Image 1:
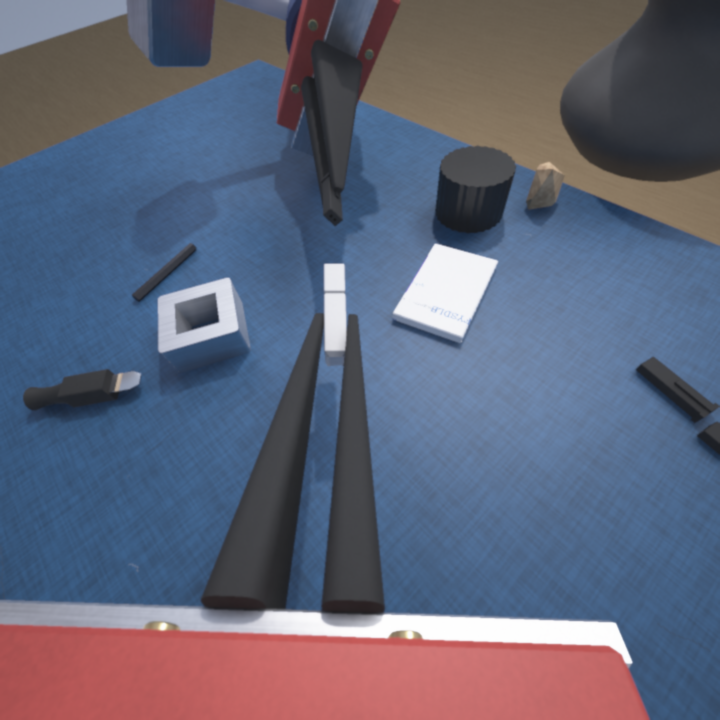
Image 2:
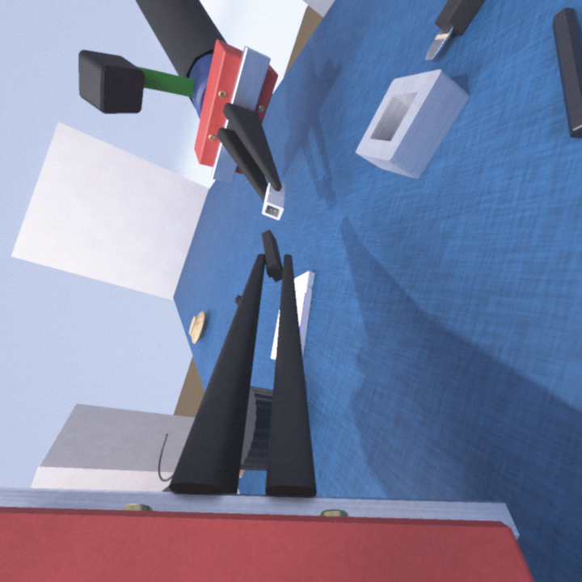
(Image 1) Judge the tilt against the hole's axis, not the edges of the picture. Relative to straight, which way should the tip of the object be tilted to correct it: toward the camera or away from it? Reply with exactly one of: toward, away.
away

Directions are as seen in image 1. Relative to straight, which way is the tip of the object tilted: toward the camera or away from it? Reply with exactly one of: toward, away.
toward

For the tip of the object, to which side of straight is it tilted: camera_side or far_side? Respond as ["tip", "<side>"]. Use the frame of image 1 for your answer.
["tip", "camera_side"]
